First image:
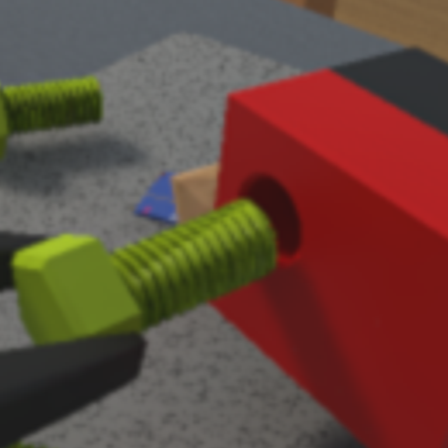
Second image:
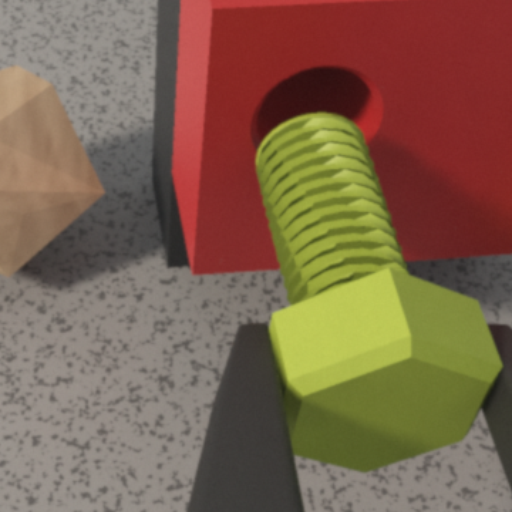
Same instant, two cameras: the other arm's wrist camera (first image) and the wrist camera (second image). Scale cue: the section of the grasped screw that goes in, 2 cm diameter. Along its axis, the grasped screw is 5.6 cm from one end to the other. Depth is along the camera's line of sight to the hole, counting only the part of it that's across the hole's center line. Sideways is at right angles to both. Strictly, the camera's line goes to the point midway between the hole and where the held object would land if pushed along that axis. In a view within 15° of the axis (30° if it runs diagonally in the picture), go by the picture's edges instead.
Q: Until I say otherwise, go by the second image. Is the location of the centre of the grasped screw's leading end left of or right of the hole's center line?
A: left

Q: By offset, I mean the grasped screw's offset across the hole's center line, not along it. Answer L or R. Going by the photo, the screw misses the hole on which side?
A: L

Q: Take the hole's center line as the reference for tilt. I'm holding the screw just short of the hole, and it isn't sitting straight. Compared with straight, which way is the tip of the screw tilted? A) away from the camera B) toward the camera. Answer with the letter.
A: B

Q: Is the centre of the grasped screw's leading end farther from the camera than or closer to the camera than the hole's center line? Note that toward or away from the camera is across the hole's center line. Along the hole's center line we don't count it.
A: farther

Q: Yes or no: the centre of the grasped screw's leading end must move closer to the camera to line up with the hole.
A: yes

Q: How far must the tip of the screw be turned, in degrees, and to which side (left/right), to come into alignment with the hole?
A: 2 degrees, left

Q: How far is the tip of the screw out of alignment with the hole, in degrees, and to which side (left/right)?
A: 2 degrees, right
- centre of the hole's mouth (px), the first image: (268, 221)
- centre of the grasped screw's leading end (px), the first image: (253, 237)
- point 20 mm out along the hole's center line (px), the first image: (200, 245)
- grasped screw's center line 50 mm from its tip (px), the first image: (72, 315)
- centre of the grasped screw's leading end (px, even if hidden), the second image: (308, 151)
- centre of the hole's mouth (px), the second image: (316, 121)
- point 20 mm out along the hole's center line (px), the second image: (342, 196)
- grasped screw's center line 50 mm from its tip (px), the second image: (375, 383)
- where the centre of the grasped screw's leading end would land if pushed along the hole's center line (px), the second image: (305, 142)
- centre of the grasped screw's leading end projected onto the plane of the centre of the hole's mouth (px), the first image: (262, 234)

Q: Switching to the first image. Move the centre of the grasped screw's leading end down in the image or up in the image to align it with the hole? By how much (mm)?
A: up, 2.6 mm

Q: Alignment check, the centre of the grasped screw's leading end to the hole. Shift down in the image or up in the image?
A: up

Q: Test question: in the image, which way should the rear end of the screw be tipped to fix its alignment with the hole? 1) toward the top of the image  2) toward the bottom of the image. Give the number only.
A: 1
